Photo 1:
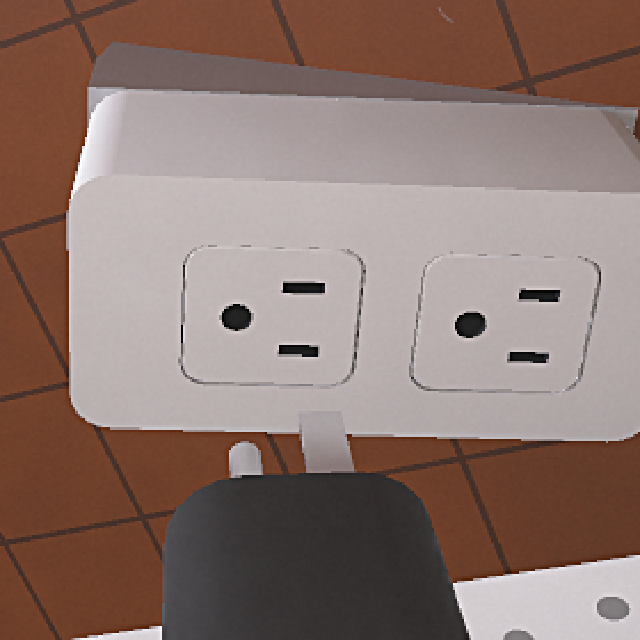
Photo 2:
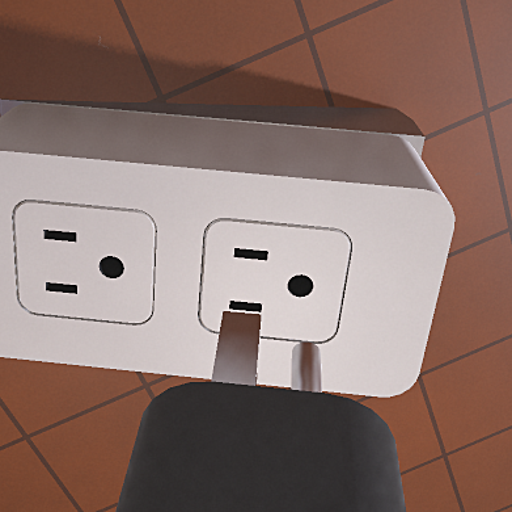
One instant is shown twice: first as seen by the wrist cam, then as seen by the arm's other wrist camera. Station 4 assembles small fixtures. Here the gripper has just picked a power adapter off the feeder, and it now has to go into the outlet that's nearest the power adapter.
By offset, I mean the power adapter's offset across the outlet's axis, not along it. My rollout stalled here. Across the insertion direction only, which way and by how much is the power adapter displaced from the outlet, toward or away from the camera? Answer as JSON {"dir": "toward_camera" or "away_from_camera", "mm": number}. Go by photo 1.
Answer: {"dir": "away_from_camera", "mm": 4.3}

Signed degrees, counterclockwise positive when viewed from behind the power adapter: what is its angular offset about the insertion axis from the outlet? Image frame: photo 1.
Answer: +2

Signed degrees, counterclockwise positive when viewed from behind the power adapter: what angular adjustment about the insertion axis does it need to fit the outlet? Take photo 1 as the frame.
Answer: -2

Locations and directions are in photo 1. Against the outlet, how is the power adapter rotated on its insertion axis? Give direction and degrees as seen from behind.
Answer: Anticlockwise 2°

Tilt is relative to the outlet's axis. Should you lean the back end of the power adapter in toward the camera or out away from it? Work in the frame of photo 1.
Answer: away

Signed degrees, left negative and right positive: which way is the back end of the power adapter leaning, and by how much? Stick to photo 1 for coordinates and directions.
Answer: +3°

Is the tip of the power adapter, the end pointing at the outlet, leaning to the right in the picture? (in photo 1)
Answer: No
